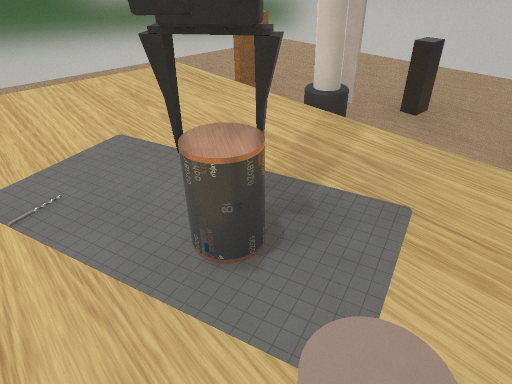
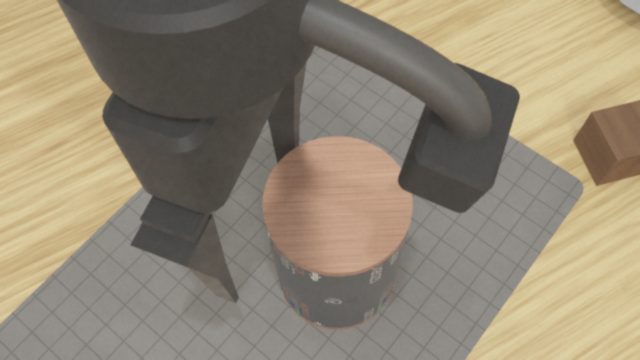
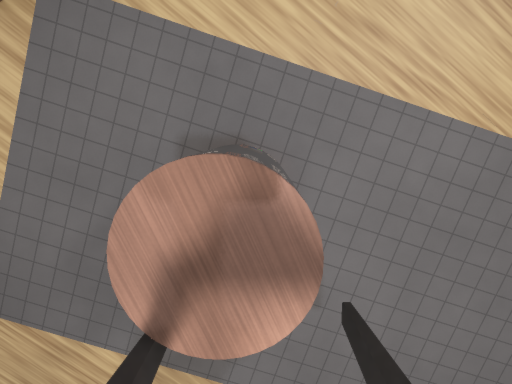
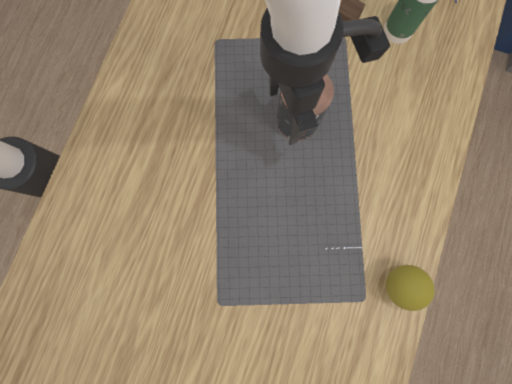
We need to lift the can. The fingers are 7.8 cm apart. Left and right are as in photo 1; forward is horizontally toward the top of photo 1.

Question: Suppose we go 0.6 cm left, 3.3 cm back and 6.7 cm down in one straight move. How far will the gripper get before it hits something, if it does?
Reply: About 0.9 cm
